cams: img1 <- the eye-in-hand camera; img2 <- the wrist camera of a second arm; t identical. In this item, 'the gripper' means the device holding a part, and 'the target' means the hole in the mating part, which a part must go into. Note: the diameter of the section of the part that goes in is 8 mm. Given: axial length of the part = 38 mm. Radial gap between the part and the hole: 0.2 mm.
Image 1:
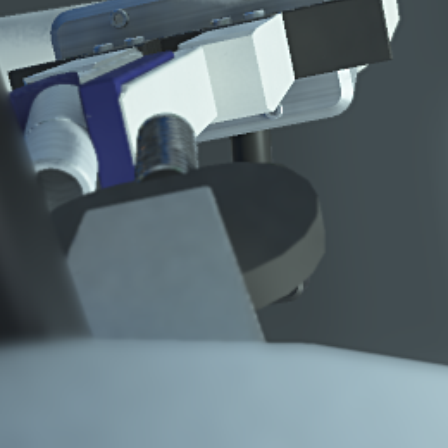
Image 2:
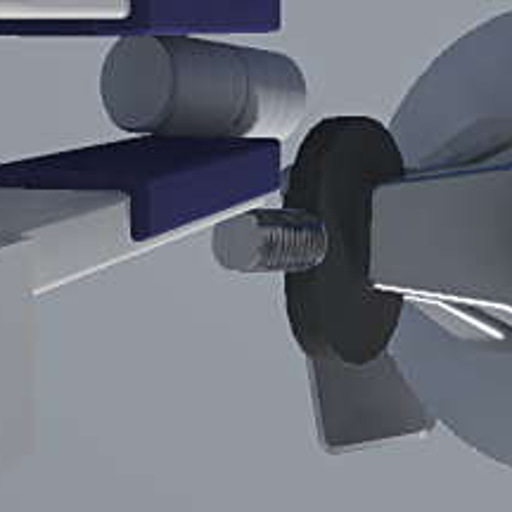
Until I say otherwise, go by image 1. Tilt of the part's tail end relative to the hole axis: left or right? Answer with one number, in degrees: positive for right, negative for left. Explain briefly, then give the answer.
Tip at (166, 138)
10 mm back along its center line: (166, 175)
If it were straight, that would be at (166, 177)
The difference has a component of 0.9 px left
At about 8.24 px/mm, that's 0.9 / 8.24 = 0.1 mm
Its tail end leans asin(0.1 / 10) = 1° that way, so its tip points right
Final answer: -1

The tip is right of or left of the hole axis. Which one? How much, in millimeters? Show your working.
Tip at (166, 138), hole at (52, 195)
Gap along the axis ≈ 1.4 mm
Pushed straight in, it lands at (166, 133)
Its miss has a component of 108.0 px right
Scale that way ≈ 7.52 px/mm
Offset = 108.0 / 7.52 = 14.4 mm
Final answer: Right, 14.4 mm

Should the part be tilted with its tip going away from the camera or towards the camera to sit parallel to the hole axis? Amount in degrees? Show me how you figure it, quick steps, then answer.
If it were straight, the part would be seen about 28° from end-on
It's seen about 26° from end-on
Its tail end leans 28 - 26 = 2° towards the camera, so its tip points away from the camera
Final answer: Towards, 2°

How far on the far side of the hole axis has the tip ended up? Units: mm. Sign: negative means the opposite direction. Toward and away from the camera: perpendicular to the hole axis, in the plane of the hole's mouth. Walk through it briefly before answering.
Tip at (166, 138), hole at (52, 195)
Gap along the axis ≈ 1.4 mm
Pushed straight in, it lands at (166, 133)
Its miss has a component of 70.9 px towards the camera
Scale that way ≈ 6.54 px/mm
Offset = 70.9 / 6.54 = 10.8 mm
Final answer: -10.8
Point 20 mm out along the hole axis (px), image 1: (37, 282)
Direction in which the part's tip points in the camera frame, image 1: [0.01, -0.47, 0.88]
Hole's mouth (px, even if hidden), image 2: (270, 98)
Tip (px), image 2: (235, 240)
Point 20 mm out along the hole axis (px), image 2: (362, 110)
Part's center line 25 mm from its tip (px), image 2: (345, 239)
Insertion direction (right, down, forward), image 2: [-0.52, -0.12, -0.85]
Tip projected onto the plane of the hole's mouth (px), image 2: (228, 240)

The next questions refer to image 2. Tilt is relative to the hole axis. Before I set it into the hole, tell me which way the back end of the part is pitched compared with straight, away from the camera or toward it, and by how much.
Away from the camera by 2°

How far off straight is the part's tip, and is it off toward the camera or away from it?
2°, toward the camera
